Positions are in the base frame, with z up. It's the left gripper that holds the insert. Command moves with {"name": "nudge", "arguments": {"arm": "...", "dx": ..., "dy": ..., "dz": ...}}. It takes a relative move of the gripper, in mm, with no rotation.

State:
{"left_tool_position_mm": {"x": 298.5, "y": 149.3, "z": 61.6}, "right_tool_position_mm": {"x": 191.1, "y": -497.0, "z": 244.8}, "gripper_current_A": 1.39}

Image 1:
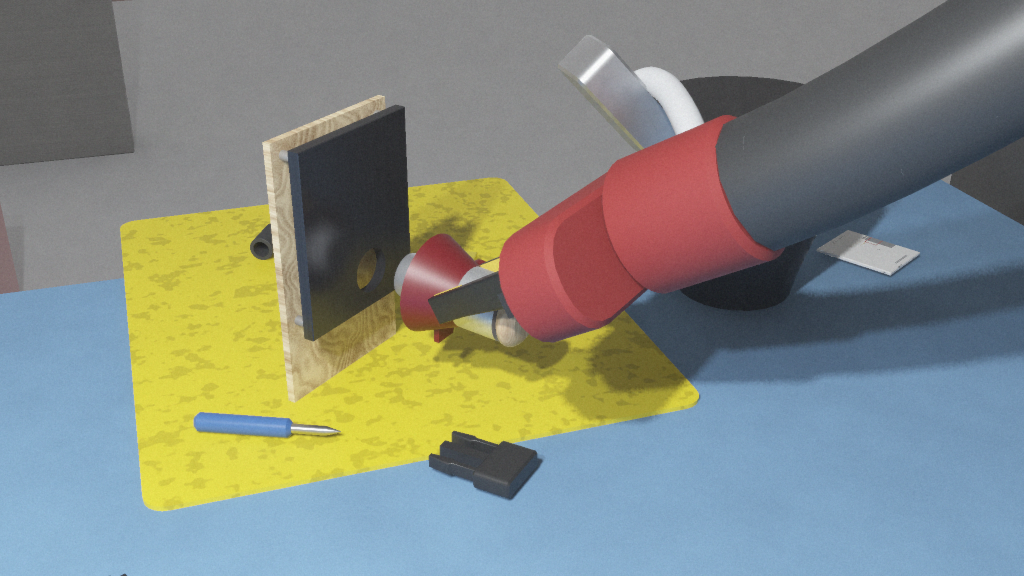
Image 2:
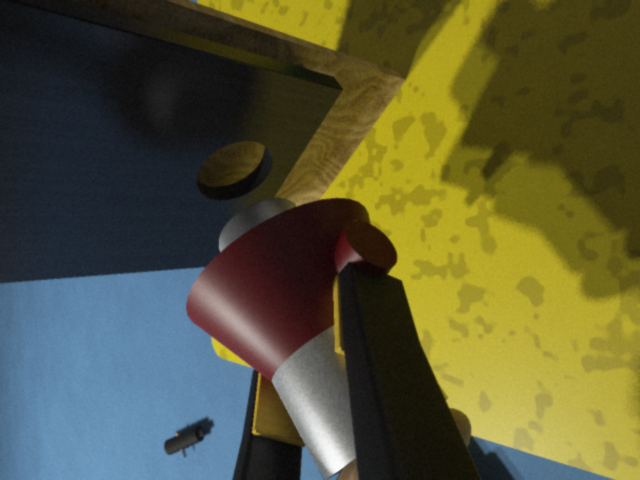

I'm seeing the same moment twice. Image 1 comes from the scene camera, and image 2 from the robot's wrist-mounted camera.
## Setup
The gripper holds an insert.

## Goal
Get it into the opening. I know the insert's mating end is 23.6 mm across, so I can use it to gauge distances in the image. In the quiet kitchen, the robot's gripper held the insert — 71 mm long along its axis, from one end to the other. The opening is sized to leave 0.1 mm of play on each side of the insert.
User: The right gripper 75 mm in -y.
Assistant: {"name": "nudge", "arguments": {"arm": "right", "dx": 0.0, "dy": -75.0, "dz": 0.0}}
